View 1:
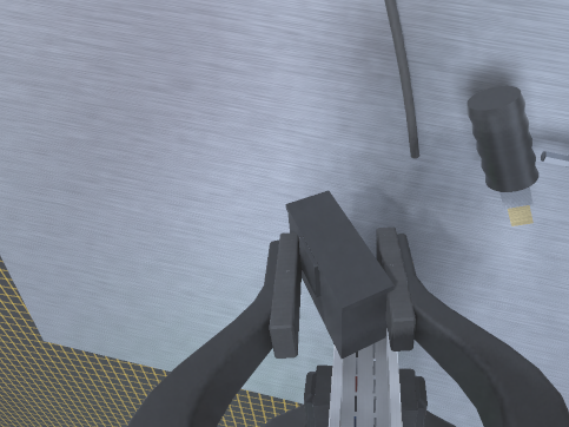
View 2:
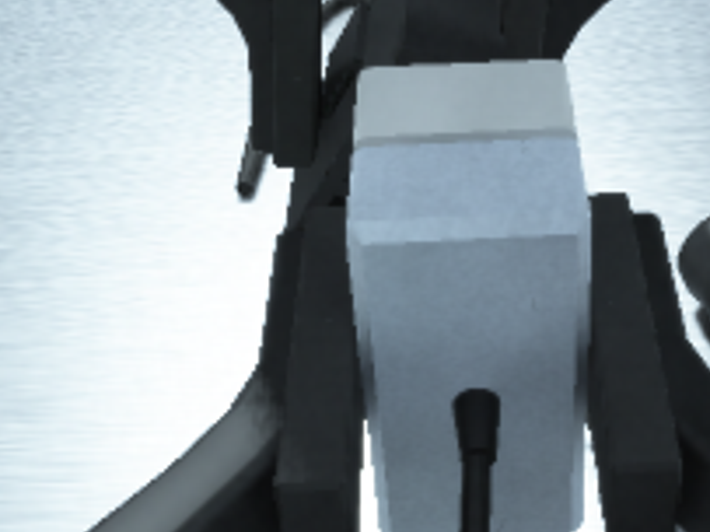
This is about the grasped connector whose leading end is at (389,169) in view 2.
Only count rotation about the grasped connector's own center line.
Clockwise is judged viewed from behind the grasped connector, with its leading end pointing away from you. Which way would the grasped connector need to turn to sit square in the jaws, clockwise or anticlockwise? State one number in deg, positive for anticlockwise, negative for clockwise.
-23

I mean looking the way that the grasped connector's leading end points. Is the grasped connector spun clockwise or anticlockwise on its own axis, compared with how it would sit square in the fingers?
anticlockwise
